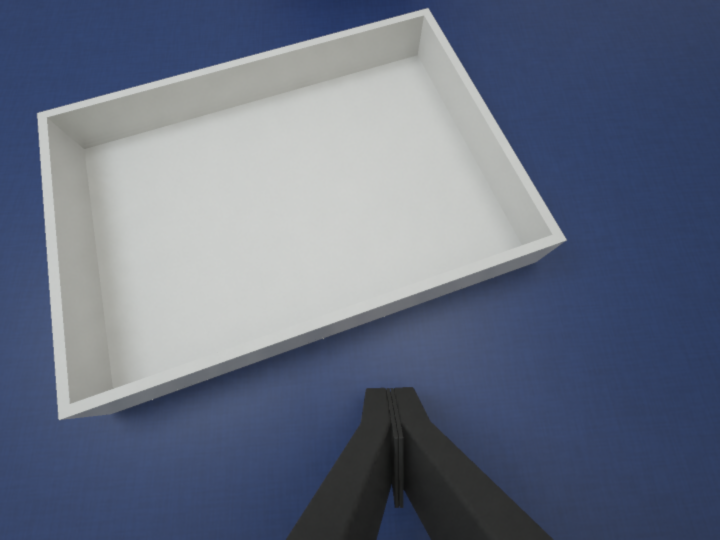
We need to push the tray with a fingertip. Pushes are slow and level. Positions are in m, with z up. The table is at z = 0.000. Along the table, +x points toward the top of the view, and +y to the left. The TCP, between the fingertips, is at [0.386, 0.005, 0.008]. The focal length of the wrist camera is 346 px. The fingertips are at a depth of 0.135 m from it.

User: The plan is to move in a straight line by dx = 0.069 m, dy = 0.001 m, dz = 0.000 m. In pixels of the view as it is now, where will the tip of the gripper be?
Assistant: [382, 252]

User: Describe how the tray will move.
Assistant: It slides, and turns counterclockwise by about 15° (seen from above).
